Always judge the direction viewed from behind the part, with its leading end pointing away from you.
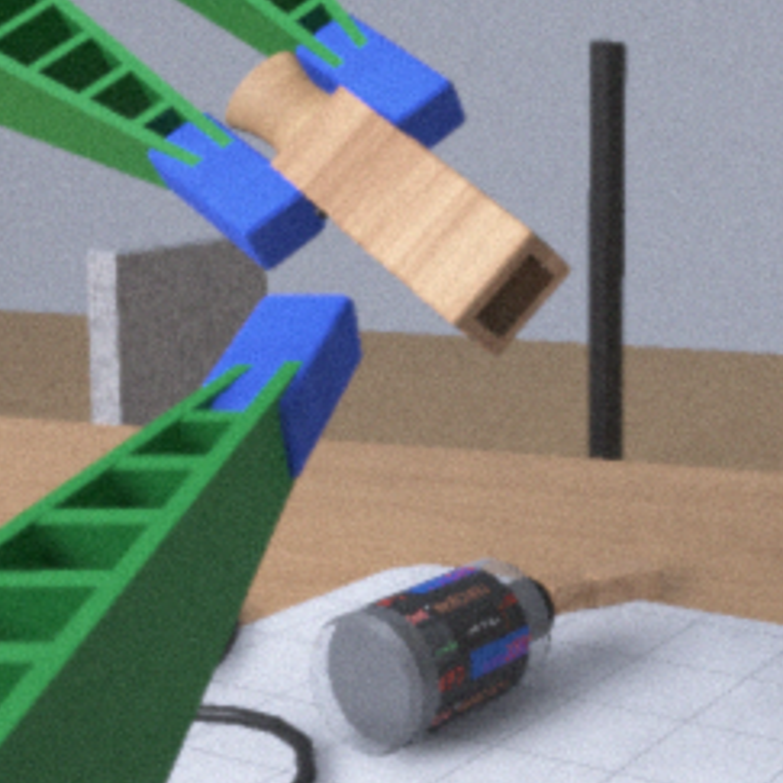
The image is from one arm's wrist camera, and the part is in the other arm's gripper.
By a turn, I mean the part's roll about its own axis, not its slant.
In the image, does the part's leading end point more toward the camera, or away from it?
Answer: Toward

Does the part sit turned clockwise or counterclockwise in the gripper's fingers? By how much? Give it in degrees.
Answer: Clockwise, 17°

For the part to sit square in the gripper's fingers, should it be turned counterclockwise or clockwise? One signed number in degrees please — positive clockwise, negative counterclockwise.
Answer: -17
